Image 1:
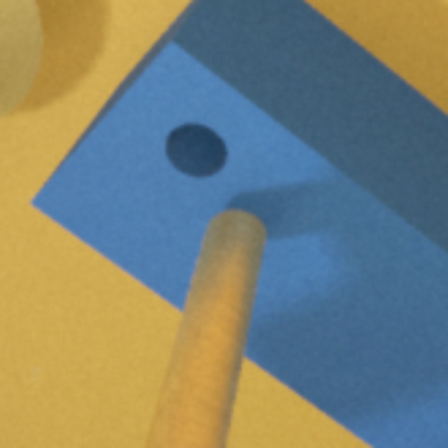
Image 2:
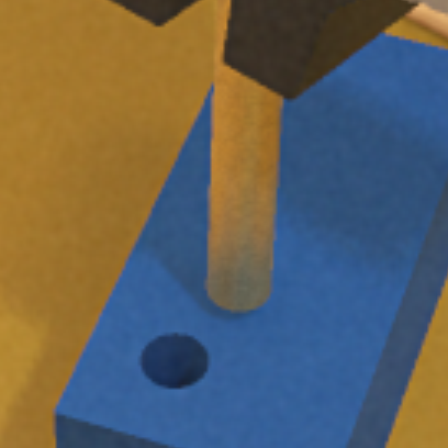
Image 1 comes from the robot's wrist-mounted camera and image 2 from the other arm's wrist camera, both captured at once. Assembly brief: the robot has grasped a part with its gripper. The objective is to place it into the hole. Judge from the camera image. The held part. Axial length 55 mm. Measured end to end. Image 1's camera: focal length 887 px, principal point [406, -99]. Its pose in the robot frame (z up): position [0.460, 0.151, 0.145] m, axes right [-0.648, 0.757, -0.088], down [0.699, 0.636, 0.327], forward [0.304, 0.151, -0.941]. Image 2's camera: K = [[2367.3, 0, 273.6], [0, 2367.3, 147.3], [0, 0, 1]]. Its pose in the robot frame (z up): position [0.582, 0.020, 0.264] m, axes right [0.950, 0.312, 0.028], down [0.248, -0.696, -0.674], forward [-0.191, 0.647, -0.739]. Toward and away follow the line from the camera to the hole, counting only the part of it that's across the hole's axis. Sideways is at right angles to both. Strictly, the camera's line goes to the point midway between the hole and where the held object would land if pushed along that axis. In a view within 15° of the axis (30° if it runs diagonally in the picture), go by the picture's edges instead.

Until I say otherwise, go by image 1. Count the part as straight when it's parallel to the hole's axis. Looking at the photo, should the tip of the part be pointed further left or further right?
It should be pointed further right.
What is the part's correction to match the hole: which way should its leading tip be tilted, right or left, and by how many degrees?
Right, 6 degrees
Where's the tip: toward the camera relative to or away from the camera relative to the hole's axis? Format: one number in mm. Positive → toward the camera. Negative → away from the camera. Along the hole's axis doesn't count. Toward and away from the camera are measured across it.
-6.5
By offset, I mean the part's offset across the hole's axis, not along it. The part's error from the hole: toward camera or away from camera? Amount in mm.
Away from camera, 6.5 mm.
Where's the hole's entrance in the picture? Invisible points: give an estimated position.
[196, 150]
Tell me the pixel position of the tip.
[237, 227]
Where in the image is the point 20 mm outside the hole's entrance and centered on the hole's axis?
[131, 273]
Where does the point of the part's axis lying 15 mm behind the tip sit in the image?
[213, 332]
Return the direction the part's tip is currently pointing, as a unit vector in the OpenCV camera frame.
[0.00, -0.38, 0.92]
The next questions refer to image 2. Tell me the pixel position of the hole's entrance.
[174, 360]
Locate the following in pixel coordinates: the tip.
[238, 294]
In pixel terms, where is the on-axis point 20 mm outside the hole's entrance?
[174, 242]
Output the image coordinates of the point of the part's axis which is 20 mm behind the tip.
[245, 159]
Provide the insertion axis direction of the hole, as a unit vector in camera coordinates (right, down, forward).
[-0.03, 0.67, 0.74]
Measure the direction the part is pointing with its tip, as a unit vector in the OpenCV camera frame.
[-0.04, 0.75, 0.66]
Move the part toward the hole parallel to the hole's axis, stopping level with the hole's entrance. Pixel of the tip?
[238, 303]
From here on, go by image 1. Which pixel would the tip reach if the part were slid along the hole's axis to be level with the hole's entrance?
[241, 218]
